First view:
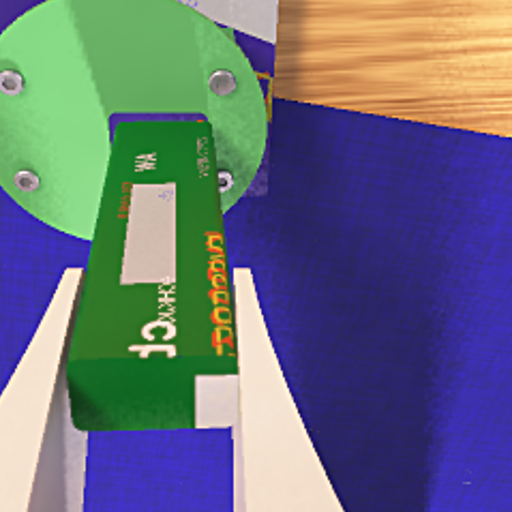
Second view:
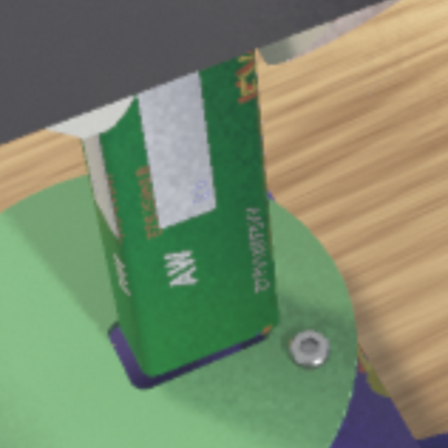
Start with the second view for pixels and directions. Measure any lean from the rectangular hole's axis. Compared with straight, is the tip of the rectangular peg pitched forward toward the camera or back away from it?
The tip is pitched forward toward the camera.

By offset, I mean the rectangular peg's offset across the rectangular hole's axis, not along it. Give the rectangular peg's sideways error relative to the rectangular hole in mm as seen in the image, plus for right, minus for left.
+2 mm

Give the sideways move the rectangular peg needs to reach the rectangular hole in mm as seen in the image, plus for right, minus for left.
-2 mm
